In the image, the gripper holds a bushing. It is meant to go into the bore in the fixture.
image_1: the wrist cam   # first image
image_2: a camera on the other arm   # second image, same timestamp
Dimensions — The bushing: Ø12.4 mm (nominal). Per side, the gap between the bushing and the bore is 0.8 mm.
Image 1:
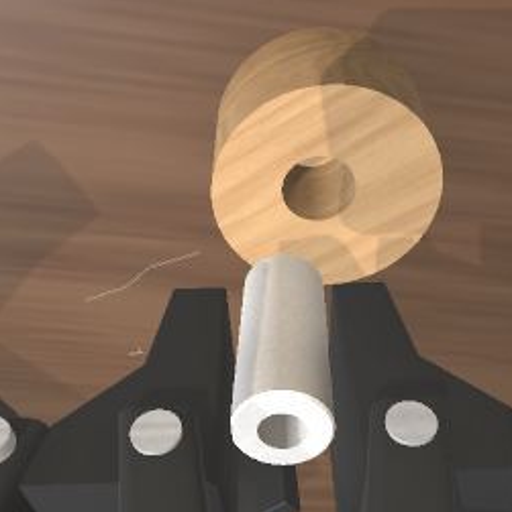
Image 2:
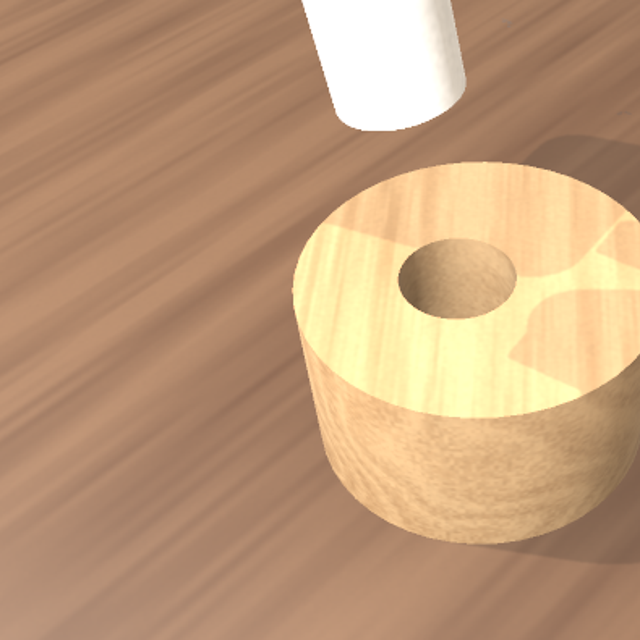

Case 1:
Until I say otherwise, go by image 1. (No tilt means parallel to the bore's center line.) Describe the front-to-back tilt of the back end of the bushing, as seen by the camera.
Leaning toward the camera

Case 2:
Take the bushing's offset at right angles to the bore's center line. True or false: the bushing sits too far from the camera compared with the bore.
False

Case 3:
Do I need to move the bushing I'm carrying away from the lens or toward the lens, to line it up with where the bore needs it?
I need to move it away from the lens.

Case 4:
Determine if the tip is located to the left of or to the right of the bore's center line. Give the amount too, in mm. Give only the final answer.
left, 7 mm

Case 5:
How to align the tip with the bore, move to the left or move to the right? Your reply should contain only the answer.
right
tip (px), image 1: (283, 289)
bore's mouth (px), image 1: (318, 189)
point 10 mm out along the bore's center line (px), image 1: (322, 221)
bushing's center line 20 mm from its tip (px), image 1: (283, 370)
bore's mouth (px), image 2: (457, 277)
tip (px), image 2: (400, 93)
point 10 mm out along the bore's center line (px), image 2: (454, 209)
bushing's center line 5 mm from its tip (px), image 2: (387, 42)
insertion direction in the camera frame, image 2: [0.02, 0.61, 0.79]
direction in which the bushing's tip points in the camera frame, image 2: [0.17, 0.65, 0.74]
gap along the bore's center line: 28 mm
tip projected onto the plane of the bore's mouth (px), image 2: (418, 313)
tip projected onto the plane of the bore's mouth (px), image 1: (279, 188)

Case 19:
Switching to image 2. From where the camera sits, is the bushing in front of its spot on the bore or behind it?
in front

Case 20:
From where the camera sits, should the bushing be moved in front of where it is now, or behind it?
behind

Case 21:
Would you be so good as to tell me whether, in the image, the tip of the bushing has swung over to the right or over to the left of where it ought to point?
It has swung 9° over to the right.
